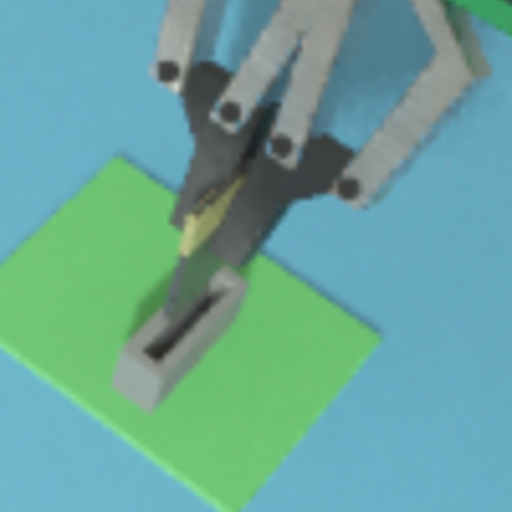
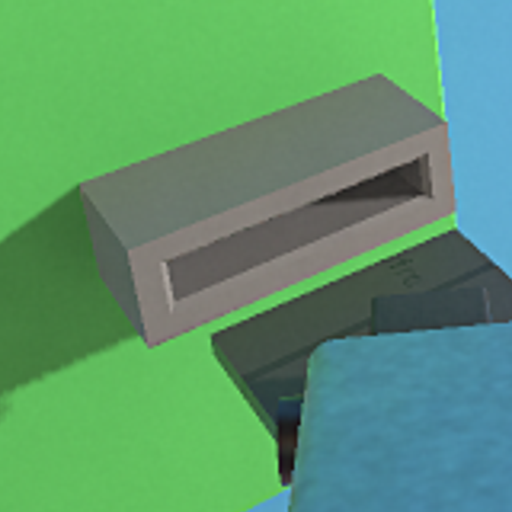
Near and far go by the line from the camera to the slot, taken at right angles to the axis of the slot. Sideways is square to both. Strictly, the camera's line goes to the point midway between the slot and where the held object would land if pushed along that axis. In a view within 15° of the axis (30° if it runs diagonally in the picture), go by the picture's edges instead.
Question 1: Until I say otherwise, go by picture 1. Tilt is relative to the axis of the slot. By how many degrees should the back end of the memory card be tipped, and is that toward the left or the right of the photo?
2°, toward the right.
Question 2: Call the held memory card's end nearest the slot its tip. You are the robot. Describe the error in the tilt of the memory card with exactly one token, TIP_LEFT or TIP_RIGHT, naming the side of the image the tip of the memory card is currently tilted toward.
TIP_RIGHT
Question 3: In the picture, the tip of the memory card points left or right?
right
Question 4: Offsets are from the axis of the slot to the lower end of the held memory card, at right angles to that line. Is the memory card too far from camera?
Yes
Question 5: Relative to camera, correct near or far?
Near
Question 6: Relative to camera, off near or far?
Far
